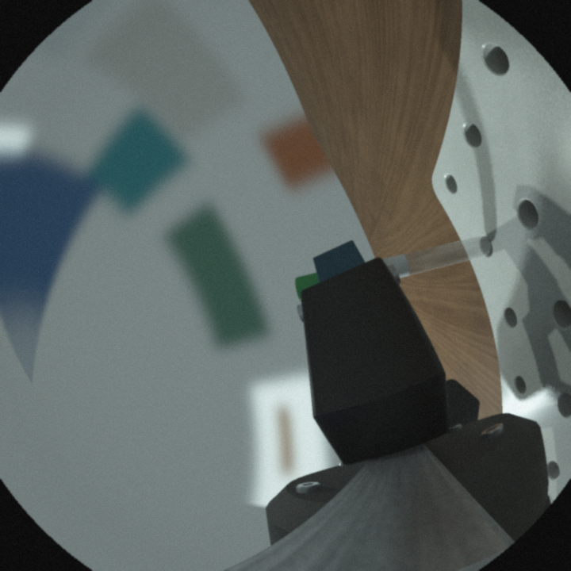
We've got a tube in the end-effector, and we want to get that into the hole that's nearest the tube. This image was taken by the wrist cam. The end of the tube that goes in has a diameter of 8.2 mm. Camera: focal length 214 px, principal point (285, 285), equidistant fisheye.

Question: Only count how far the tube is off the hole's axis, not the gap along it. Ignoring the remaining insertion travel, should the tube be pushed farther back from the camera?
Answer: Yes.
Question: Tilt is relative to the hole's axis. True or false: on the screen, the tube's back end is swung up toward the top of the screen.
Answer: True
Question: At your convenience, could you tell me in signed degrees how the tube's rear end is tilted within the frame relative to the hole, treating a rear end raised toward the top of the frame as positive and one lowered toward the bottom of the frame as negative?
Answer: +7°
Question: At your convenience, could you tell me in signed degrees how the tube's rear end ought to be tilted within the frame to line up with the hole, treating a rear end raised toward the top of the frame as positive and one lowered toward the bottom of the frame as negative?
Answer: -7°
